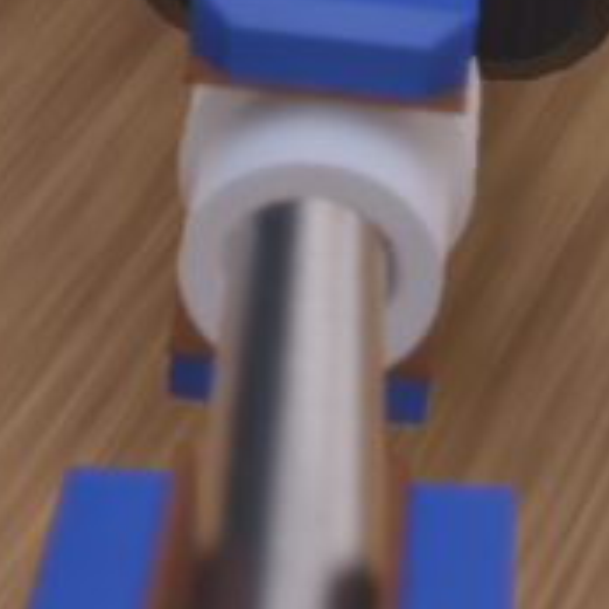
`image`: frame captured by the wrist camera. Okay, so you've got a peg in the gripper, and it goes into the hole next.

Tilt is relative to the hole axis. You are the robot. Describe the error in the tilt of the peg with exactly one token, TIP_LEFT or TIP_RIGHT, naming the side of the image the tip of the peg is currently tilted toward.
TIP_LEFT
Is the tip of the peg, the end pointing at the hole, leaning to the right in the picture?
No
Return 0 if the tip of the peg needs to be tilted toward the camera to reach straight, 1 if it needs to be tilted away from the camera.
1
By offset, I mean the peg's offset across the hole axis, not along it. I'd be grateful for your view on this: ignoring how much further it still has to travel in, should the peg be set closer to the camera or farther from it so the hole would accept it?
farther
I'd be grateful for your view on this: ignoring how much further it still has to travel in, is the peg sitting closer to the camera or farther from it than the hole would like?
closer
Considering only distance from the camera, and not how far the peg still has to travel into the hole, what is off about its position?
It is too close to the camera
